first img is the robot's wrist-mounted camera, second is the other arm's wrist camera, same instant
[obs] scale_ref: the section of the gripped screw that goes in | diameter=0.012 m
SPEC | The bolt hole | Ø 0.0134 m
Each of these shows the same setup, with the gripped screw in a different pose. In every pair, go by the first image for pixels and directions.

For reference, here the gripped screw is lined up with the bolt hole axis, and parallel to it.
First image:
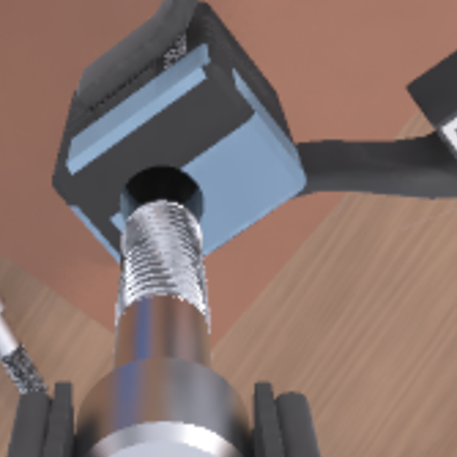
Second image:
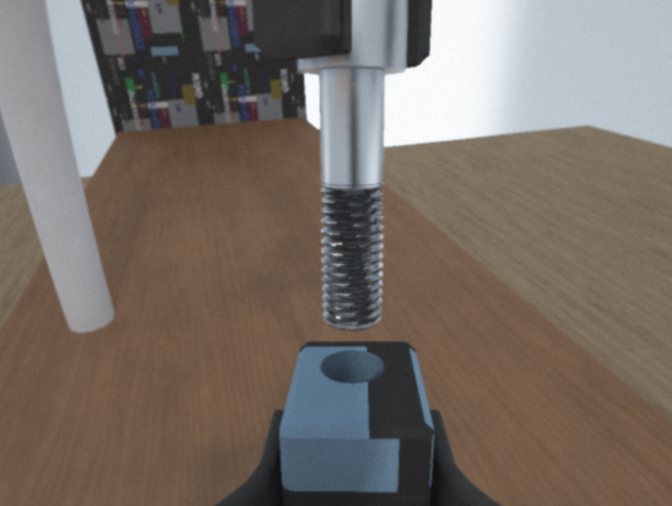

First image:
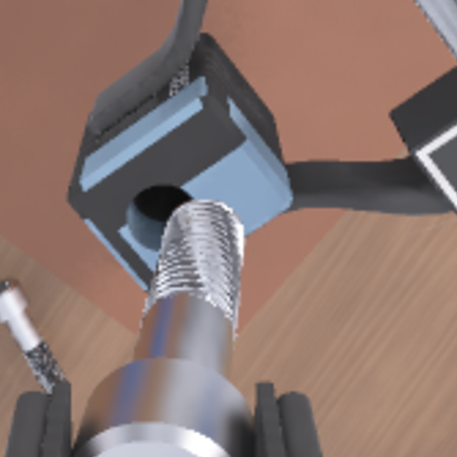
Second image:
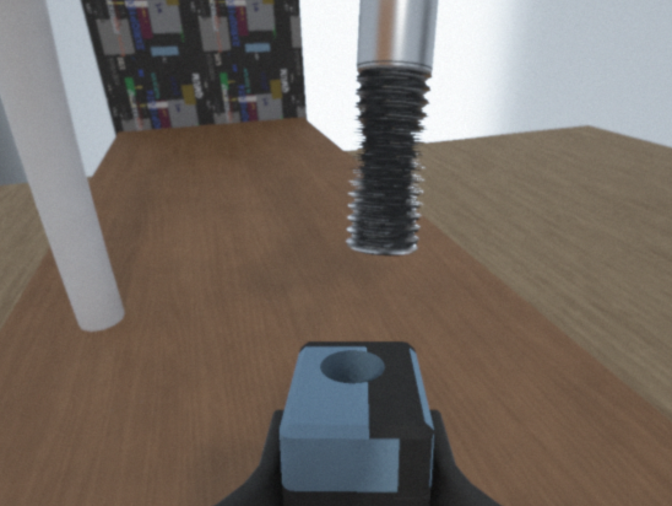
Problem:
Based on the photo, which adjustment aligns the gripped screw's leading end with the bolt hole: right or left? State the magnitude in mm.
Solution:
6.8 mm left

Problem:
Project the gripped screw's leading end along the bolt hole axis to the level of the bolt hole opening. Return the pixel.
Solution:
(203, 158)

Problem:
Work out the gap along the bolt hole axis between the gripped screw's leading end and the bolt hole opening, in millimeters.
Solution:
28.8

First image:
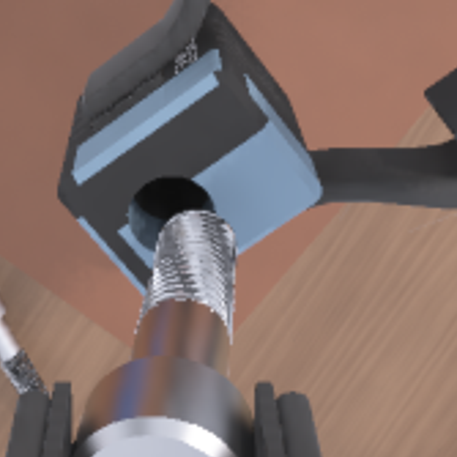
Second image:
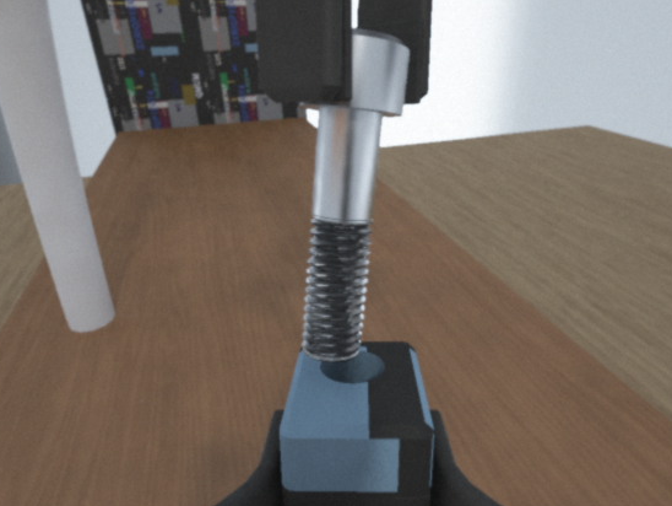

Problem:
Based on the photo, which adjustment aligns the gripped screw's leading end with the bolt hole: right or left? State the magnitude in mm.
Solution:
3.7 mm left

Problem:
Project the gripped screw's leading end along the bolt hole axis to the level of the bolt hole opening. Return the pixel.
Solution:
(197, 231)

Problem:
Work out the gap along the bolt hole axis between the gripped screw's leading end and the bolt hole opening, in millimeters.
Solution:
4.4

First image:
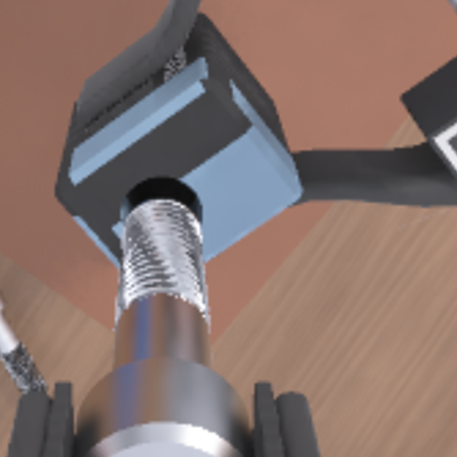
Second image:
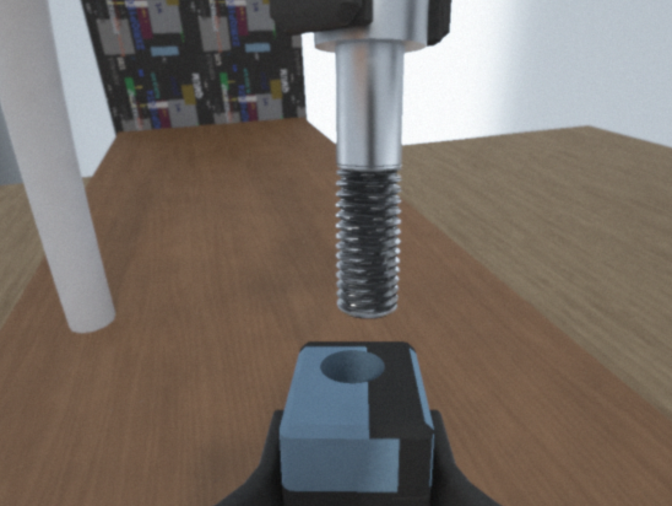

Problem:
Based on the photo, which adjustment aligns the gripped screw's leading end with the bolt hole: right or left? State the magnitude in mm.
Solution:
0.0 mm

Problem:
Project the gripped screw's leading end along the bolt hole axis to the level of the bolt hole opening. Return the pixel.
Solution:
(161, 193)

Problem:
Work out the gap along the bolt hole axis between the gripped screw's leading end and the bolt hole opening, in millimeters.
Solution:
14.1

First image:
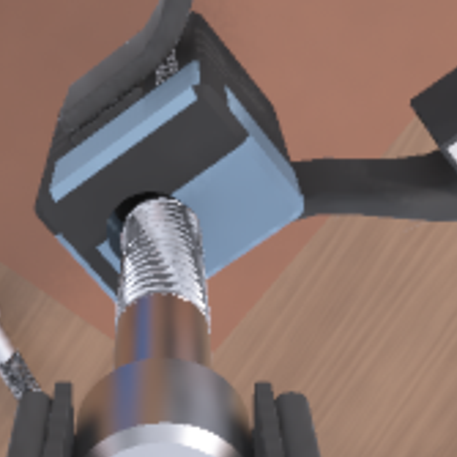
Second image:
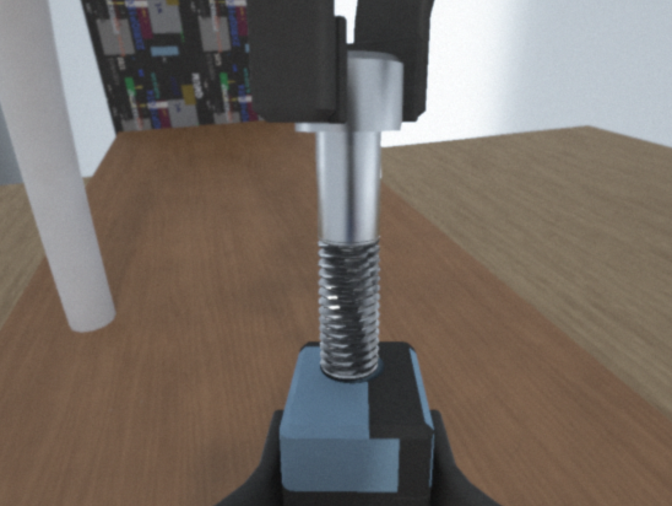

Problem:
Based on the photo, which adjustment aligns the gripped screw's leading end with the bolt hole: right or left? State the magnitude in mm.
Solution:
1.6 mm left

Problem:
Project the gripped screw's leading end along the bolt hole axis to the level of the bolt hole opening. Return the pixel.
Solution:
(162, 229)

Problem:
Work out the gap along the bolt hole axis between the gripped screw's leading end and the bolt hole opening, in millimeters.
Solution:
0.9

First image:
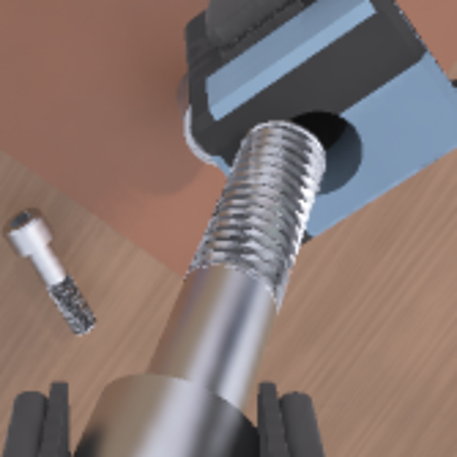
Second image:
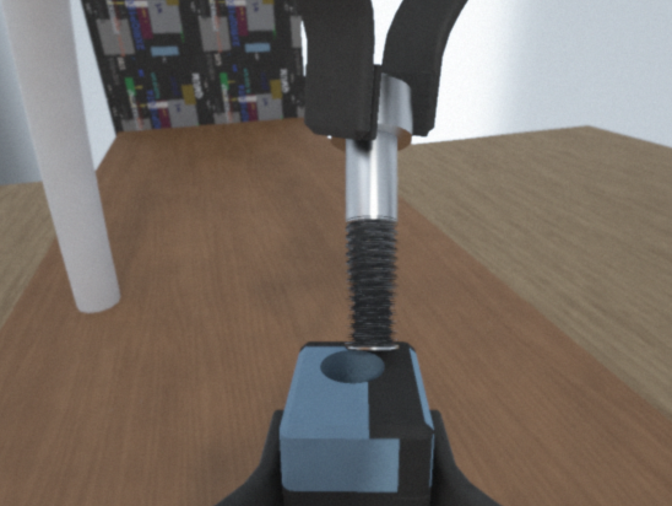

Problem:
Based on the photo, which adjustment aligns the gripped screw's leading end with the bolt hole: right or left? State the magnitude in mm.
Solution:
4.0 mm right

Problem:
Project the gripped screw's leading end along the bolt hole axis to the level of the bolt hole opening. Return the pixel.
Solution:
(283, 143)

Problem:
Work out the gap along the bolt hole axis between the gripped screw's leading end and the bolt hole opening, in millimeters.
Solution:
2.4
